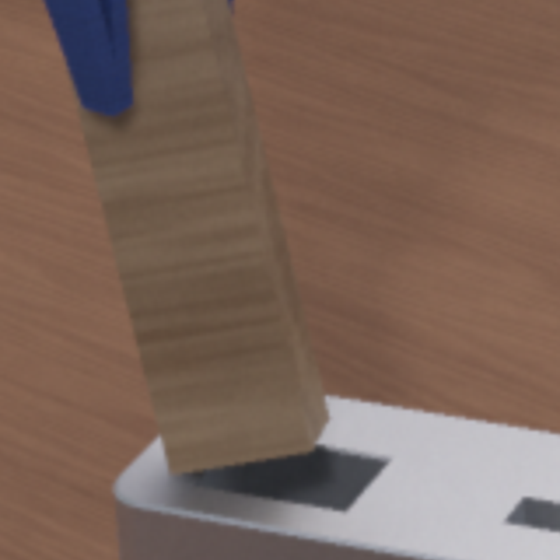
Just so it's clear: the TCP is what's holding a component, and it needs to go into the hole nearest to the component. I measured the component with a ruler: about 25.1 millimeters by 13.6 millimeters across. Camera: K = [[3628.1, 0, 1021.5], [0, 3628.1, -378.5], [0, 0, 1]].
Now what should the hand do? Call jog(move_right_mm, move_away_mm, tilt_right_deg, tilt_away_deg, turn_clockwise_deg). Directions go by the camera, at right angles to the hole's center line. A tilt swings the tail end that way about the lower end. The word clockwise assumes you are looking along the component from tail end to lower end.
jog(6.7, -3.7, 9, -10, 15)
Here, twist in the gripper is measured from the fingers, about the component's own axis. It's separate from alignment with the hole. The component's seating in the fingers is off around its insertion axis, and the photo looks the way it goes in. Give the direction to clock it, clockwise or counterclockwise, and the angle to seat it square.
clockwise, 28°
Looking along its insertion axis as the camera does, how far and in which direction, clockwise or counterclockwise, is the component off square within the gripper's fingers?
It's 28° counterclockwise off square in the fingers.
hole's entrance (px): (292, 470)
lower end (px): (250, 446)
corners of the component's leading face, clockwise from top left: (191, 442), (330, 418), (312, 451), (170, 475)
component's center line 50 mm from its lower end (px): (183, 175)
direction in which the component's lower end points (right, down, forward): [0.19, 0.96, 0.19]
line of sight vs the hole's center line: 59°
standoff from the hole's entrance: 3.4 mm
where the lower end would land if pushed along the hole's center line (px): (252, 464)
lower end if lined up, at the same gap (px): (291, 453)
